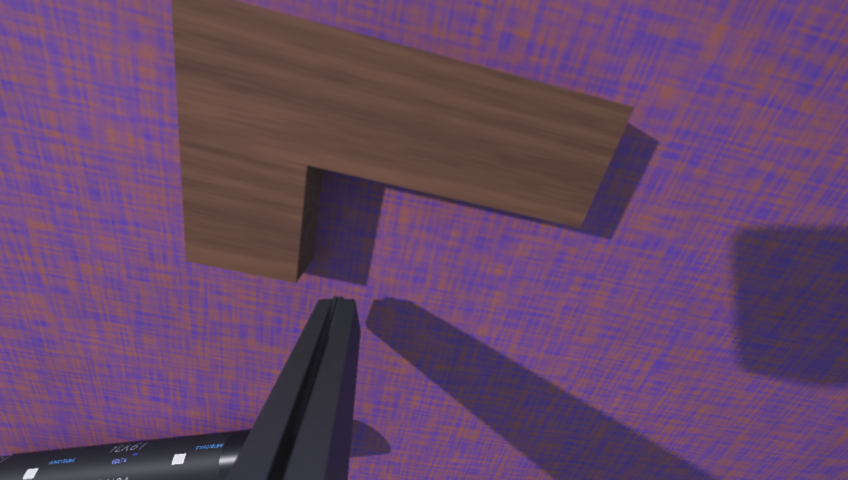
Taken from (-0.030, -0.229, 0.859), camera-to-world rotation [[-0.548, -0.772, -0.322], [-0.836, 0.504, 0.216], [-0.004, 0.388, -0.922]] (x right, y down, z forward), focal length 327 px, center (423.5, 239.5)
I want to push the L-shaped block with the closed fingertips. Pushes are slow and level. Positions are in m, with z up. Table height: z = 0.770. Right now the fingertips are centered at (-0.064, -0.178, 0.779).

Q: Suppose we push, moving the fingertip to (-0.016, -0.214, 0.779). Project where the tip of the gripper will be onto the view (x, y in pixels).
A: (335, 84)

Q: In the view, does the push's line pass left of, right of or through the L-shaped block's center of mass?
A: Left of it

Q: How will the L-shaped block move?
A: It slides, and turns clockwise by about 15° (seen from above).

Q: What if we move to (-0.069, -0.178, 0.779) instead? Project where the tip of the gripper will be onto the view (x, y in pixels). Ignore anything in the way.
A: (353, 324)
